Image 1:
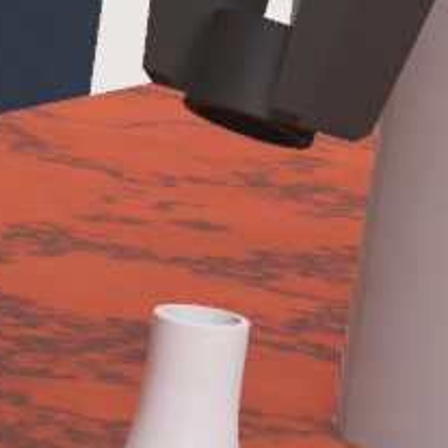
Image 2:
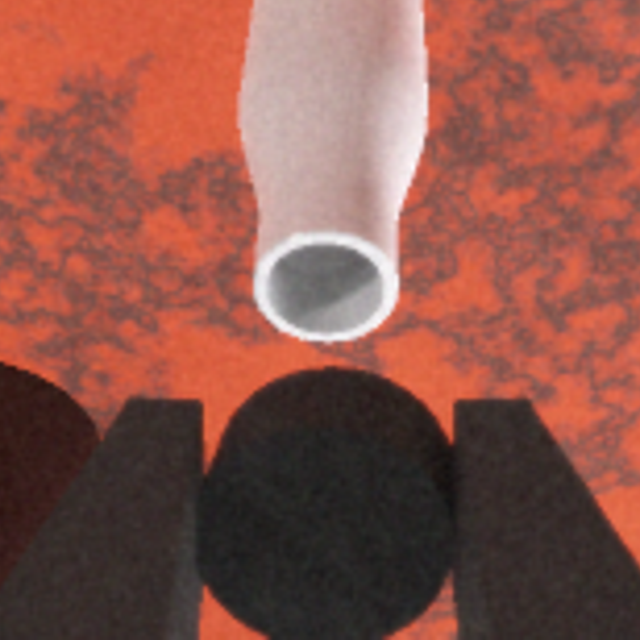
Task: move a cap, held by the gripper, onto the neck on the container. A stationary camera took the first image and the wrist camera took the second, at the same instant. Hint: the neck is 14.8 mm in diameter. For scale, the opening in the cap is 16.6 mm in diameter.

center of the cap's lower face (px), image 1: [246, 125]
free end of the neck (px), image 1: [201, 315]
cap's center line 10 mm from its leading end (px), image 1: [268, 63]
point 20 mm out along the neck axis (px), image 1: [220, 185]
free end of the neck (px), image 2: [325, 289]
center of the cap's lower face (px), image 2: [334, 471]
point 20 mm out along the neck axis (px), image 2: [318, 417]
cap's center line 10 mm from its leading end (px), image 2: [326, 518]
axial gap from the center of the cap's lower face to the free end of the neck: 29 mm
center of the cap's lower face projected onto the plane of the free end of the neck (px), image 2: [341, 274]
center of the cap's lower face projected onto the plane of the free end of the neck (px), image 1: [218, 317]

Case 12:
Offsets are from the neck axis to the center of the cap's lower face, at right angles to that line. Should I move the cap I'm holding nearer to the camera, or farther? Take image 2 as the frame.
I should move it farther.

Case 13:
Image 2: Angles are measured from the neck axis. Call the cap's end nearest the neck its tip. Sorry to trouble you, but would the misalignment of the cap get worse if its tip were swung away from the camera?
Yes

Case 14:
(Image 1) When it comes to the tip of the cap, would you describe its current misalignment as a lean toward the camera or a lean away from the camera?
Toward

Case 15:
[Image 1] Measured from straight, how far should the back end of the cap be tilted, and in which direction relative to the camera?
18°, toward the camera
